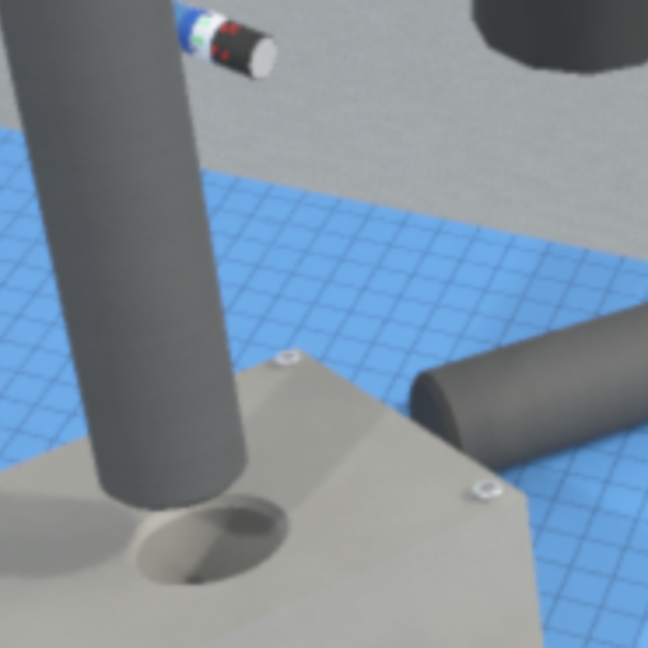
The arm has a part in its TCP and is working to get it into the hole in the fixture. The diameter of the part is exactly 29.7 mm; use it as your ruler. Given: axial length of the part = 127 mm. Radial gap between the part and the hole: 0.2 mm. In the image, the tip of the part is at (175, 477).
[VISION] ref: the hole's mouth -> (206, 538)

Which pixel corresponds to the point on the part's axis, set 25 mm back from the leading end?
(153, 361)
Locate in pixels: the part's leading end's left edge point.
(110, 489)
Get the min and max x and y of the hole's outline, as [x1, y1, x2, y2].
[133, 499, 278, 579]
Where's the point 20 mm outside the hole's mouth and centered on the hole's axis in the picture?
(186, 452)
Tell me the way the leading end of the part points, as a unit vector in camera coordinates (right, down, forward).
[0.10, 0.80, 0.59]
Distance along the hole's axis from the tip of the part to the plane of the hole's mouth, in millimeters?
16.3 mm
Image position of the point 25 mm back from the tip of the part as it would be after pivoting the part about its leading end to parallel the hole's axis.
(147, 363)
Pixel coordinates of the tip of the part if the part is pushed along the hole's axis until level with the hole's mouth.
(191, 547)
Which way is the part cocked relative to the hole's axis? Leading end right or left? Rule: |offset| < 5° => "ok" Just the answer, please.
ok
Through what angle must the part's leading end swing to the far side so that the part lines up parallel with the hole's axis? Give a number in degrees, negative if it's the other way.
1
